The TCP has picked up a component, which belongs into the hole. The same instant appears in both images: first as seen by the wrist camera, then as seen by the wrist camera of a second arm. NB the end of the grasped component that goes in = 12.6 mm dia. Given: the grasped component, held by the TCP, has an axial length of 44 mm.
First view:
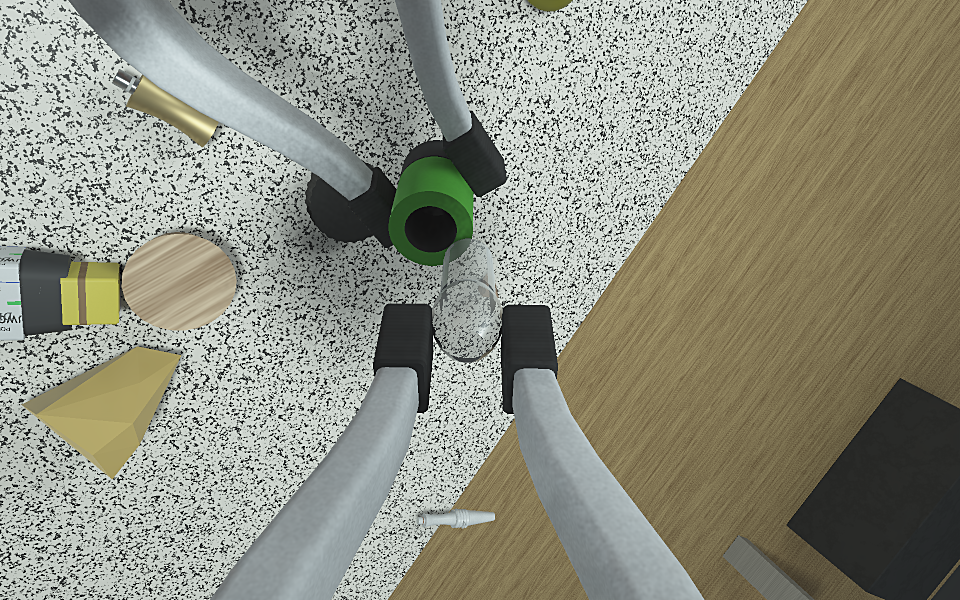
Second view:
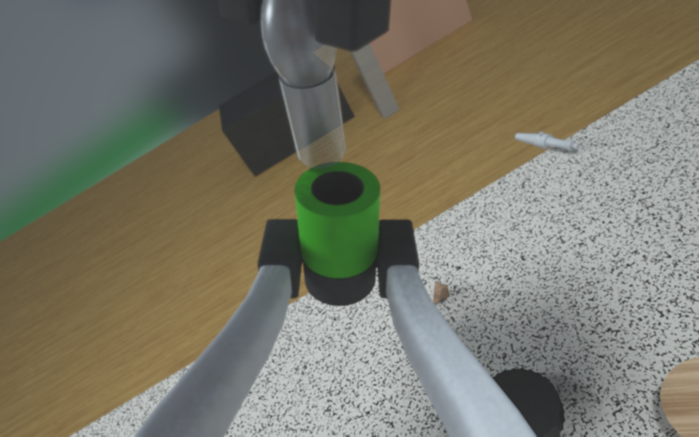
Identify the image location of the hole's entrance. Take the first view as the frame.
(430, 229)

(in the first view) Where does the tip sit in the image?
(468, 261)

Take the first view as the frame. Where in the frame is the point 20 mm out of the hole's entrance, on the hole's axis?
(425, 271)

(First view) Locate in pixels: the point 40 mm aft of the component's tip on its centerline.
(466, 336)

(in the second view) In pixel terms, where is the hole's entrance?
(337, 187)

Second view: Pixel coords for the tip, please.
(321, 151)

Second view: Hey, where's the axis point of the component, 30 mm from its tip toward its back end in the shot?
(302, 46)

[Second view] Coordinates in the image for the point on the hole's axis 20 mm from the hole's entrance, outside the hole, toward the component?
(335, 116)

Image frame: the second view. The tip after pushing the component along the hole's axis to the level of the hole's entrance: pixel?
(322, 159)

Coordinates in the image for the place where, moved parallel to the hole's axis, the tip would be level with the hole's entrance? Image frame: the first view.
(468, 255)

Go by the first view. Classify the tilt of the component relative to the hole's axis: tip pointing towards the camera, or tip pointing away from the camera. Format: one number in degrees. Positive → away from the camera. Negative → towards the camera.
9

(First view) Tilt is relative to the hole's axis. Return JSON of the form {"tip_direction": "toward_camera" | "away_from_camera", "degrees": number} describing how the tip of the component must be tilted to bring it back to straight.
{"tip_direction": "toward_camera", "degrees": 9}

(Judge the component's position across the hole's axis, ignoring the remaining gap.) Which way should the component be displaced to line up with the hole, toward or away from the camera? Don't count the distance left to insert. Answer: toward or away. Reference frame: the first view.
toward

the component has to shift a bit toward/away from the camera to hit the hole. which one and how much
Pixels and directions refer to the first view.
toward, 7 mm

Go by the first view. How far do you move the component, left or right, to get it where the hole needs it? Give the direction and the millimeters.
10 mm left

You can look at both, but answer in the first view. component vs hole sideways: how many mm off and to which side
10 mm, right

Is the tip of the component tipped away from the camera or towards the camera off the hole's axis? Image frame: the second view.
Away
